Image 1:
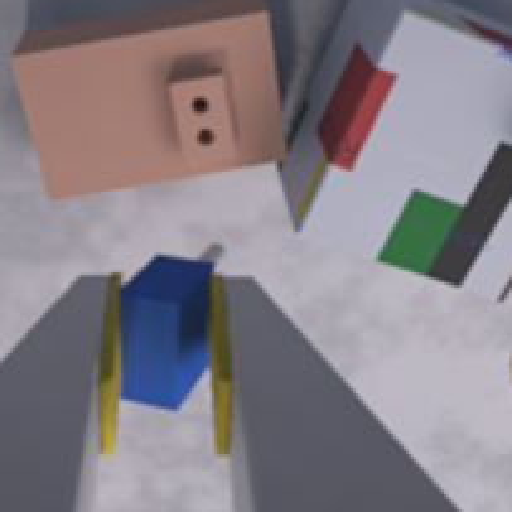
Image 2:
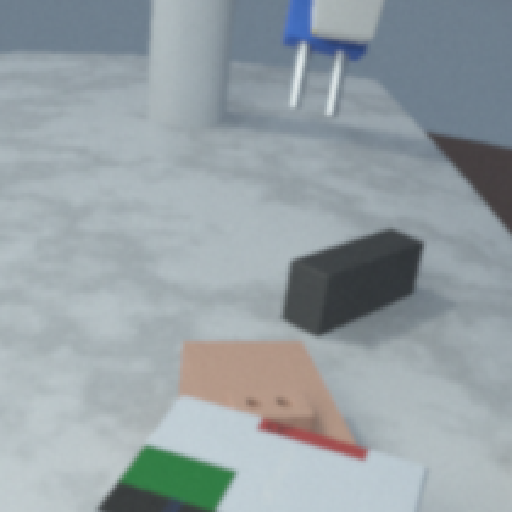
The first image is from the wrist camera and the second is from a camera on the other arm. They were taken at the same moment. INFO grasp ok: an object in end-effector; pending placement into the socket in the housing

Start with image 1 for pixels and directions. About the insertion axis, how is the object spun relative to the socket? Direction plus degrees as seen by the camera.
CW 11°

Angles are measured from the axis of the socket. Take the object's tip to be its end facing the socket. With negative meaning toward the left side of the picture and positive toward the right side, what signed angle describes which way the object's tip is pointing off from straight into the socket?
+20°

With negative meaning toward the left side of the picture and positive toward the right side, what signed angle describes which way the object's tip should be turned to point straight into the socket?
-20°

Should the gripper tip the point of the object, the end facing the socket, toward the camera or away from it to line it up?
Toward the camera
